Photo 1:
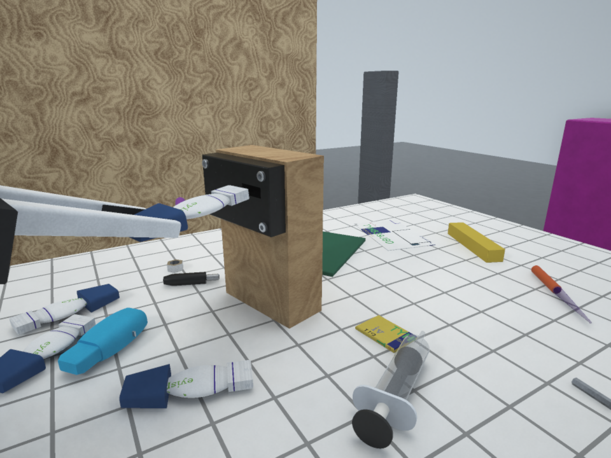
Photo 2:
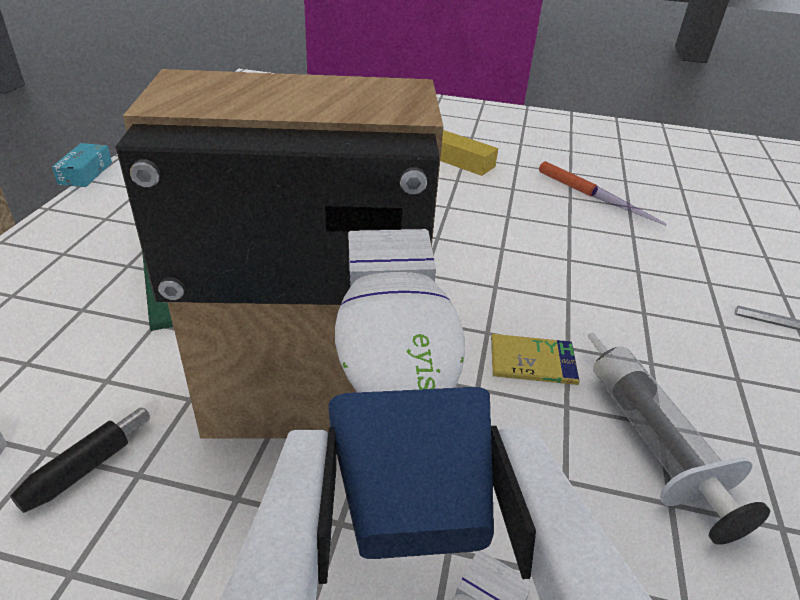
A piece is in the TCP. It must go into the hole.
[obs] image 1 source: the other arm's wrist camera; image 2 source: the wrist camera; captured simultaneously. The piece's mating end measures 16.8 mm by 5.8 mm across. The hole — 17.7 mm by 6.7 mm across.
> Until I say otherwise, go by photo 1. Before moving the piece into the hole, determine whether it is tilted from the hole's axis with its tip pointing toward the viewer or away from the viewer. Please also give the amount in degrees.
Away, 2°

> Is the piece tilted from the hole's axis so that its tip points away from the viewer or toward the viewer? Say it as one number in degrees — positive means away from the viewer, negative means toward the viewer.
+2

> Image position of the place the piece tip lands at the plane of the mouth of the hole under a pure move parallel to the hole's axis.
(256, 187)

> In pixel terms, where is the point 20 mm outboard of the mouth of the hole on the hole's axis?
(223, 196)

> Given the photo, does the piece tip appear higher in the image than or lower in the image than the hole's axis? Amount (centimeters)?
Higher, 0.1 cm

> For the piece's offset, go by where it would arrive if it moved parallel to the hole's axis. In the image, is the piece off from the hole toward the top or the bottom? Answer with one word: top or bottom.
top

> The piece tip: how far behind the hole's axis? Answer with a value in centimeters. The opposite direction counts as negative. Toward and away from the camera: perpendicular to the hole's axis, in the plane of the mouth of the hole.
-0.6

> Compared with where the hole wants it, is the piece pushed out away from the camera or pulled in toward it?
Pulled in

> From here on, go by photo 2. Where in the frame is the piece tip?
(387, 240)

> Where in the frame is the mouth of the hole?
(363, 219)

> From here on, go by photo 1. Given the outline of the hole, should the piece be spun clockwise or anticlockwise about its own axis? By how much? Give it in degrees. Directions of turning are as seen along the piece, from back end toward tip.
Clockwise, 1°

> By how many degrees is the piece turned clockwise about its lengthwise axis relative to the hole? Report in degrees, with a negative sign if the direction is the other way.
-1

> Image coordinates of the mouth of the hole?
(251, 190)

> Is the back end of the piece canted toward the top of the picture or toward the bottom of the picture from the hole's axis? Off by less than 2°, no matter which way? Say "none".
Down

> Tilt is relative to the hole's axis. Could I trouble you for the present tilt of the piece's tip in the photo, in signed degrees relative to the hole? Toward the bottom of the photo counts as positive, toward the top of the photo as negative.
-6°

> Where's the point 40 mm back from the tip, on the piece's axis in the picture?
(179, 213)

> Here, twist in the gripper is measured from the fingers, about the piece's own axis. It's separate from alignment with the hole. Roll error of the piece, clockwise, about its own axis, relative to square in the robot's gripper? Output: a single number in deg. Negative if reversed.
0

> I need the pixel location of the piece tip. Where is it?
(239, 191)

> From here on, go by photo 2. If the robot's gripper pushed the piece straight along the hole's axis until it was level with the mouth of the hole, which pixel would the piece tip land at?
(386, 210)

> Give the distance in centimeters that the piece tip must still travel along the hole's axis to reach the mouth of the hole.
1.3 cm

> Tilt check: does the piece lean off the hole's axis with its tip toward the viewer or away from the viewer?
Toward

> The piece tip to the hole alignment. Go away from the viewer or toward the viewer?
Away

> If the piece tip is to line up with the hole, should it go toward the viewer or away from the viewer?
Away
